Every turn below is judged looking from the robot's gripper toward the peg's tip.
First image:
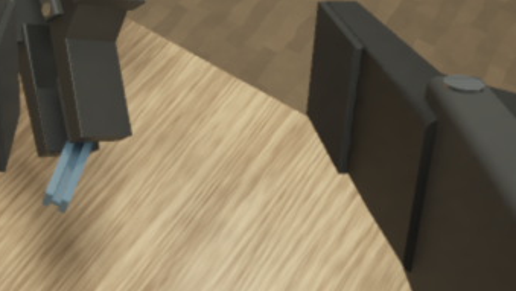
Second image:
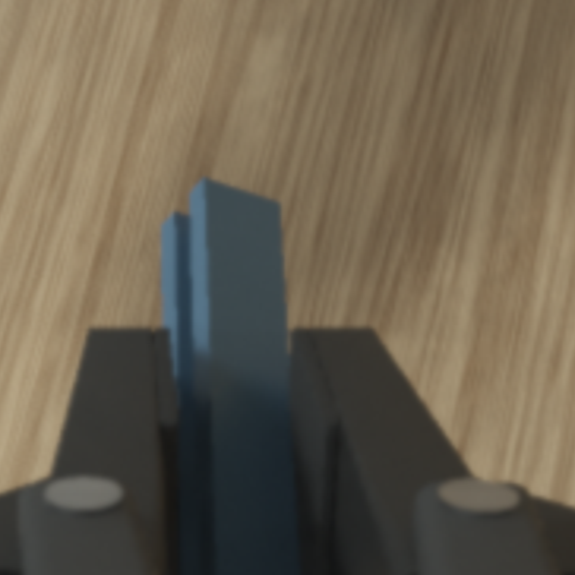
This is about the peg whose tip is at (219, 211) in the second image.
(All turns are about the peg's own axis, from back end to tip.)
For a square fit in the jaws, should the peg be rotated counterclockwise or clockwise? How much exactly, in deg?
27° counterclockwise

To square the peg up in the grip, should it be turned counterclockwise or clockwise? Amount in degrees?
27° counterclockwise
